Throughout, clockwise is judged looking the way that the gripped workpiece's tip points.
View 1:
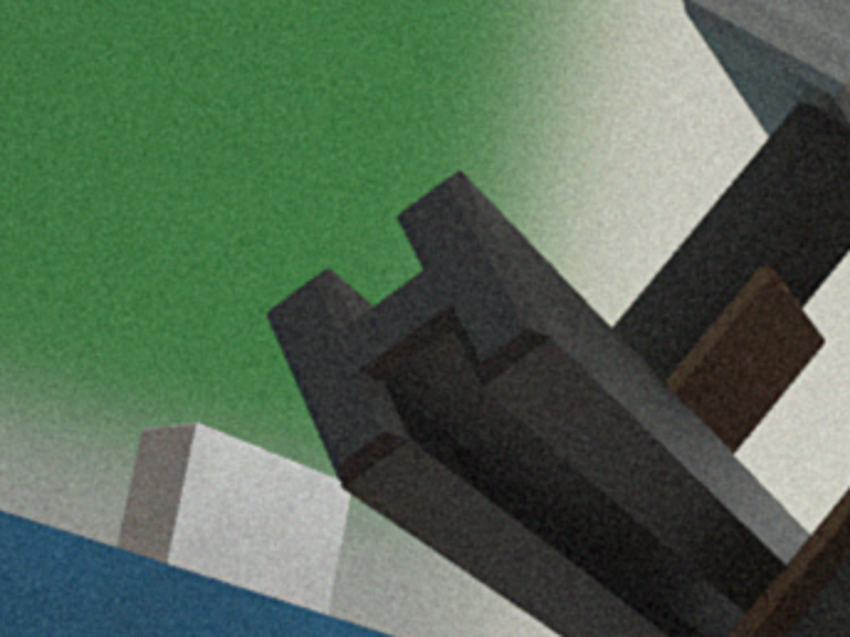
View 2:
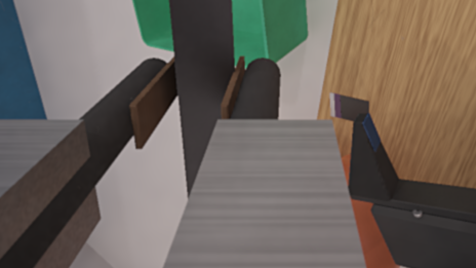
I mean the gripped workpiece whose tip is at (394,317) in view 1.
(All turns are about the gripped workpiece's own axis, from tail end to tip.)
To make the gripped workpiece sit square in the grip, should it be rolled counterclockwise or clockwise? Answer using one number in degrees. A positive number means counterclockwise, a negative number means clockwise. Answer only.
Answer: -19
